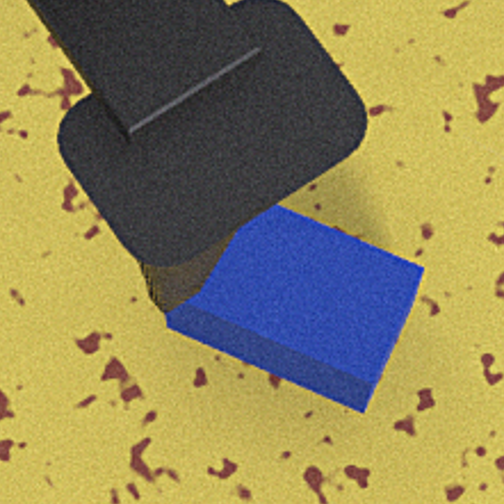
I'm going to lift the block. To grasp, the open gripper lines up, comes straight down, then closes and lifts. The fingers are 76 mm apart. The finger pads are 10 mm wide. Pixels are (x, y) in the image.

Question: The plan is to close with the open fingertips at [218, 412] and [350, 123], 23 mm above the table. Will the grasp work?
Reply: Yes.
